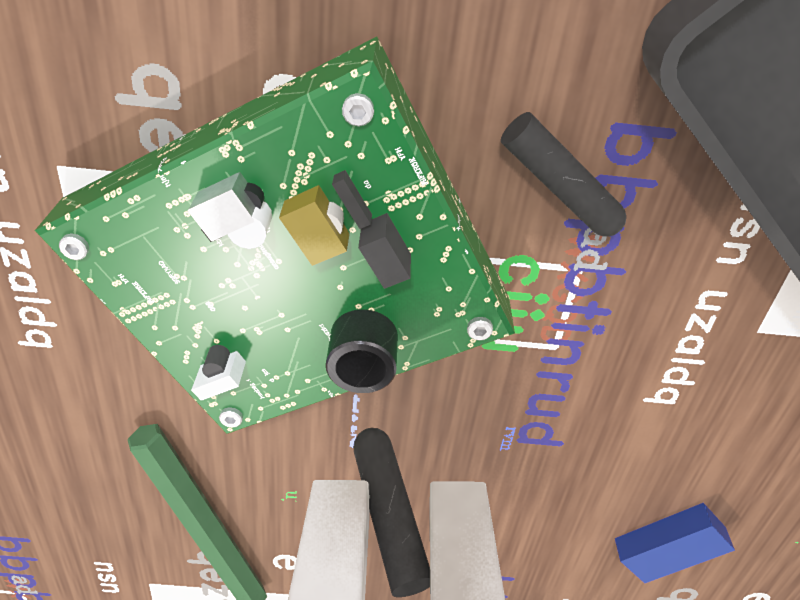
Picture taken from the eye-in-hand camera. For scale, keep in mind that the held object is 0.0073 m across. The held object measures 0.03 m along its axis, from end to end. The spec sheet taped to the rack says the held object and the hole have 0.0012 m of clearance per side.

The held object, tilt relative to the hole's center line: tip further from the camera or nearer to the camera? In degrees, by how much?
Nearer, 10.7°
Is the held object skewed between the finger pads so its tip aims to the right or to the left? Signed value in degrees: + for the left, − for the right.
+17.0
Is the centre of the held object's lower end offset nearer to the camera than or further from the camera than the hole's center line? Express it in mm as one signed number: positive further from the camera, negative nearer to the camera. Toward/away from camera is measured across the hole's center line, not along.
+9.2
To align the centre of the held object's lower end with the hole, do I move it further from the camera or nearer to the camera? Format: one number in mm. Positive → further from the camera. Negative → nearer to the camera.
-9.2
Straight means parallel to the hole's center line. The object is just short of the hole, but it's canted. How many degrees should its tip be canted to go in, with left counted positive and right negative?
-18.5°
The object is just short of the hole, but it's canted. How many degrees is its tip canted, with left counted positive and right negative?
+18.5°
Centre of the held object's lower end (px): x=367, y=431
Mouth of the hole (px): x=360, y=369
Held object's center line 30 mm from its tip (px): x=412, y=586
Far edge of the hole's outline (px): x=359, y=387
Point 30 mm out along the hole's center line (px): x=347, y=500
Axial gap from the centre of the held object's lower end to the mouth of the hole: 7.2 mm
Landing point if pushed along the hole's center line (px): x=370, y=403
